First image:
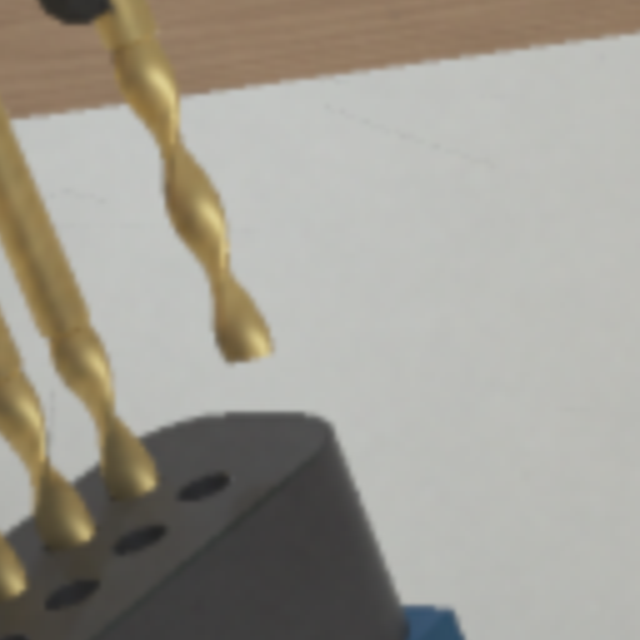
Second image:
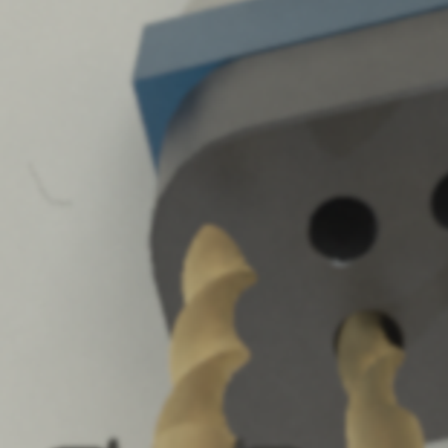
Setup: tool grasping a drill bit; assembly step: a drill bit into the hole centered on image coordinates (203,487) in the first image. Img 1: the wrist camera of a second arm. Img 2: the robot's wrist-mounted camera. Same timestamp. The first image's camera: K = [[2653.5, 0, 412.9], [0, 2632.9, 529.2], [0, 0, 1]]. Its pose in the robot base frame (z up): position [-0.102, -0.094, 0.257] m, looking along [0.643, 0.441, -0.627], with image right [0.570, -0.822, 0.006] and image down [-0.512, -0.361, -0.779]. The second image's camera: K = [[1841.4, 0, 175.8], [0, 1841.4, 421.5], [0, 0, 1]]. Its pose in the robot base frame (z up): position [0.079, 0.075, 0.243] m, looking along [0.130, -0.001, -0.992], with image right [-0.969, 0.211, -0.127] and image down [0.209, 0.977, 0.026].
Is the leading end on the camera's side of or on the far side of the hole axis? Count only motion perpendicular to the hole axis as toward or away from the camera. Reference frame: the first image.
far side
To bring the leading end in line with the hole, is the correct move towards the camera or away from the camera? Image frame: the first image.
towards
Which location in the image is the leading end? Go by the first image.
(250, 357)
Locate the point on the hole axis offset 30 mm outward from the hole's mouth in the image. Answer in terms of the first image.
(106, 253)
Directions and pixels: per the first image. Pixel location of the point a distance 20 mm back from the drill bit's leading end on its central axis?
(189, 196)
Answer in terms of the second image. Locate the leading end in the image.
(223, 254)
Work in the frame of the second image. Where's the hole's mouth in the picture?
(343, 230)
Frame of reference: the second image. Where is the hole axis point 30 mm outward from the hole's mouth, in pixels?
(362, 353)
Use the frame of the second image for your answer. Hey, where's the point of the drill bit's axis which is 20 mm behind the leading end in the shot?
(210, 350)
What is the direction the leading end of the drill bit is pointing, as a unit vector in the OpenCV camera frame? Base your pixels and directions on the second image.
[0.07, -0.45, 0.89]
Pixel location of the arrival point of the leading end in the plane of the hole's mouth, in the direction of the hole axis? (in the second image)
(224, 214)
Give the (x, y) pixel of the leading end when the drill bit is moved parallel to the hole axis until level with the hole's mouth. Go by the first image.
(284, 442)
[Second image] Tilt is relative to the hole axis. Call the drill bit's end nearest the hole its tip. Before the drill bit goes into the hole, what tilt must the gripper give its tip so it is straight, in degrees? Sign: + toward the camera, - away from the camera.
-2°
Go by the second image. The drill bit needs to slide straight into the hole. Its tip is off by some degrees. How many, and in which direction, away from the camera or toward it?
2 degrees, toward the camera.
